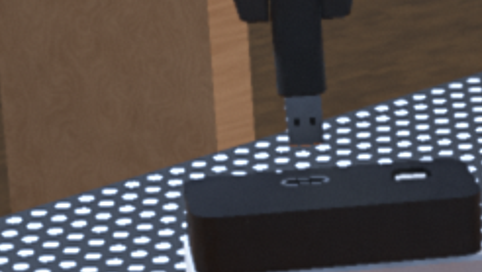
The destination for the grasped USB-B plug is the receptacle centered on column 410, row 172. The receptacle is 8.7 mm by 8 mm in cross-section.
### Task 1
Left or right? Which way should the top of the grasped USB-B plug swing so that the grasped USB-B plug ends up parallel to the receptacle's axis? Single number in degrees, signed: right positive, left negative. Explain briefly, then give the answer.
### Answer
Leading end at [306, 141]
30 mm back along its center line: [295, 13]
If it were straight, that would be at [298, 12]
The difference has a component of 3.2 px left
At about 4.51 px/mm, that's 3.2 / 4.51 = 0.7 mm
Its top leans asin(0.7 / 30) = 1° that way, so its leading end points right
Answer: 1

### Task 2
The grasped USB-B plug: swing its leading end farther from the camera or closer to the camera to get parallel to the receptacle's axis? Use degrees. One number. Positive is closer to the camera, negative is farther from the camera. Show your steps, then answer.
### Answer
Leading end at [306, 141]
30 mm back along its center line: [295, 13]
If it were straight, that would be at [298, 12]
The difference has a component of 0.4 px closer to the camera
At about 1.01 px/mm, that's 0.4 / 1.01 = 0.4 mm
Its top leans asin(0.4 / 30) = 1° that way, so its leading end points farther from the camera
Answer: 1

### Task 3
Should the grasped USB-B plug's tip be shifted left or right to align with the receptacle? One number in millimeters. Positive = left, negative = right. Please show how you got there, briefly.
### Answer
Leading end at [306, 141], receptacle at [410, 172]
Gap along the axis ≈ 1.4 mm
Pushed straight in, it lands at [306, 147]
Its miss has a component of 102.5 px left
Scale that way ≈ 4.49 px/mm
Offset = 102.5 / 4.49 = 22.8 mm
Answer: -22.8

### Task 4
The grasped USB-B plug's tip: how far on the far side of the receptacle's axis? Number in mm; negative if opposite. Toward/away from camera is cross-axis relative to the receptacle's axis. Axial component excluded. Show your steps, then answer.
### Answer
Leading end at [306, 141], receptacle at [410, 172]
Gap along the axis ≈ 1.4 mm
Pushed straight in, it lands at [306, 147]
Its miss has a component of 30.3 px farther from the camera
Scale that way ≈ 1.23 px/mm
Offset = 30.3 / 1.23 = 24.6 mm
Answer: 24.6

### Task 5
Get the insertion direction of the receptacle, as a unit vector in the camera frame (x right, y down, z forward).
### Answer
[0.01, 0.95, 0.32]

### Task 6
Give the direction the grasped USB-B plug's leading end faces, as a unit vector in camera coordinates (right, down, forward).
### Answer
[0.03, 0.94, 0.33]

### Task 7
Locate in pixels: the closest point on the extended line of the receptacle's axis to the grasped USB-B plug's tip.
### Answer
[410, 166]
